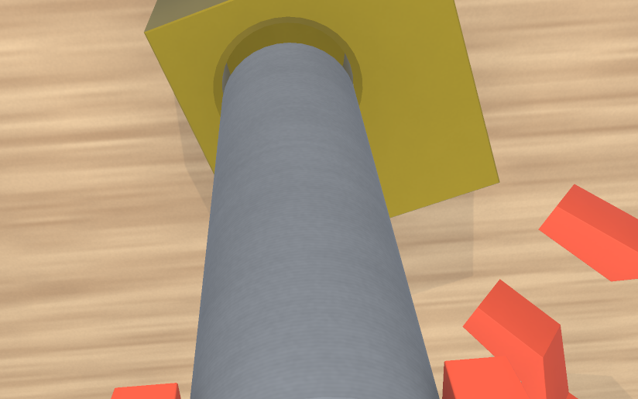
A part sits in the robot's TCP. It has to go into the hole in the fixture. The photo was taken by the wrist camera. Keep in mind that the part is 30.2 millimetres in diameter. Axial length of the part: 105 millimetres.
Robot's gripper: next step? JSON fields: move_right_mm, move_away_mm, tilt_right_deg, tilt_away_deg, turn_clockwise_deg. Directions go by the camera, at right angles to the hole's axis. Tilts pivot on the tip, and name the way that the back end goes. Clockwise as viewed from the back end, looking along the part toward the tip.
{"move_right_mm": 0.0, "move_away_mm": 0.2, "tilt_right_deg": 0, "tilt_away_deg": 0, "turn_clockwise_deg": 0}
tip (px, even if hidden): (289, 103)
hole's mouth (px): (288, 90)
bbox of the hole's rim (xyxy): [221, 25, 353, 148]
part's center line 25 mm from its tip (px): (293, 155)
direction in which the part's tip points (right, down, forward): [-0.05, -0.52, 0.85]
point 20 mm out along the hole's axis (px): (291, 127)
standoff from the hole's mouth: 8.2 mm
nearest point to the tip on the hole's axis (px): (289, 104)
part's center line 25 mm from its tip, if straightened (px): (293, 155)
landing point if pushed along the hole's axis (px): (288, 89)
